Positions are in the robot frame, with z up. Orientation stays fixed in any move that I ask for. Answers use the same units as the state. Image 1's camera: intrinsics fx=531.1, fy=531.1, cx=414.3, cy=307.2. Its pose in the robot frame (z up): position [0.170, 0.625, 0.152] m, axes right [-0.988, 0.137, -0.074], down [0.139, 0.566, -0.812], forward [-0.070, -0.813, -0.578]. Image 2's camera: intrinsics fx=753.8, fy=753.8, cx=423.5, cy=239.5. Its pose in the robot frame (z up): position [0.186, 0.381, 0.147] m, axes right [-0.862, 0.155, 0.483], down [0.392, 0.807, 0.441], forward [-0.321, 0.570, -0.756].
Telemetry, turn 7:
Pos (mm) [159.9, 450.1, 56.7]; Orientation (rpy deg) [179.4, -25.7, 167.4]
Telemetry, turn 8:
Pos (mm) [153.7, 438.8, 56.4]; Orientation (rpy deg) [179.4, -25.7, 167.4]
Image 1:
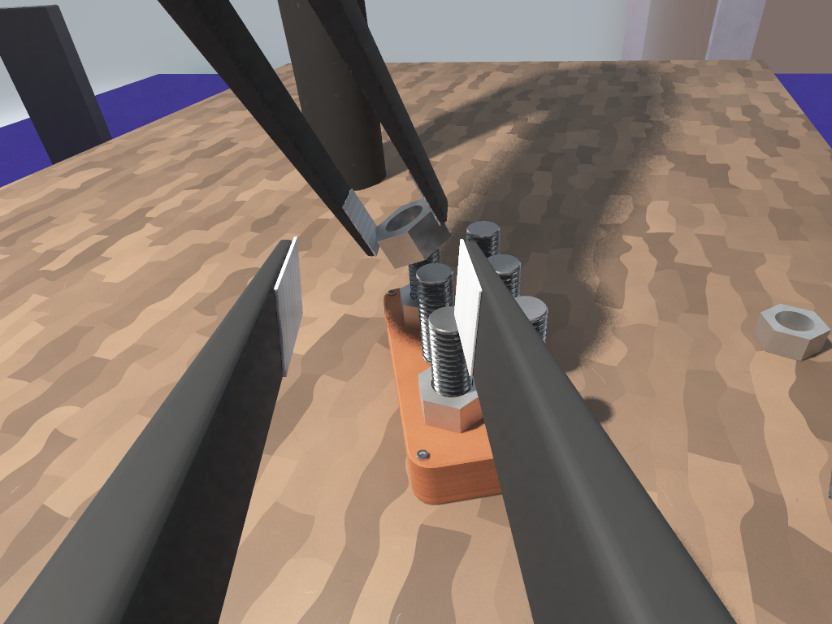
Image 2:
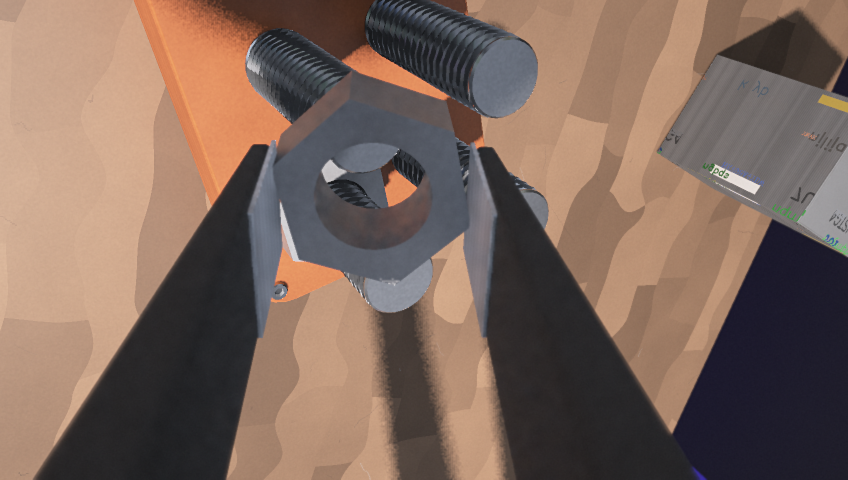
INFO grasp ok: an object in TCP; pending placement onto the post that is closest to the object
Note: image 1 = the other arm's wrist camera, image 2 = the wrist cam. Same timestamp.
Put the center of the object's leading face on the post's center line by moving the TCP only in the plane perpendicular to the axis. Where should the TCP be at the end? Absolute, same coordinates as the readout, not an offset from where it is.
[149.2, 440.3, 56.4]
